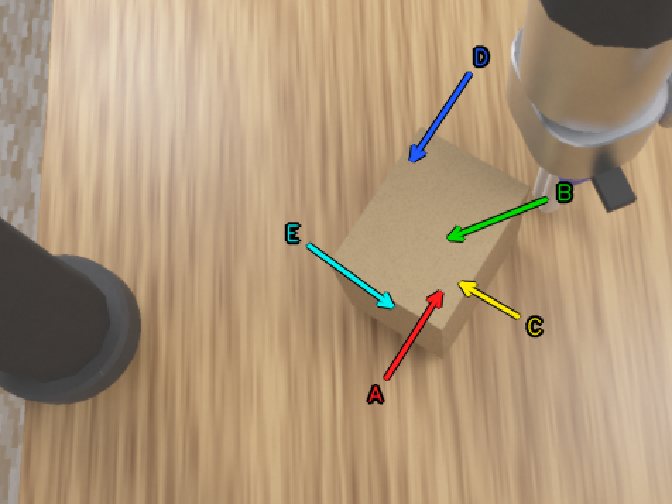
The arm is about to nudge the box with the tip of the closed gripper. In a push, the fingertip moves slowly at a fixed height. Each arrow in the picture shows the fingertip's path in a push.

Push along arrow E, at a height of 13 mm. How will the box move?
It slides, and turns counterclockwise by about 35° (seen from above).
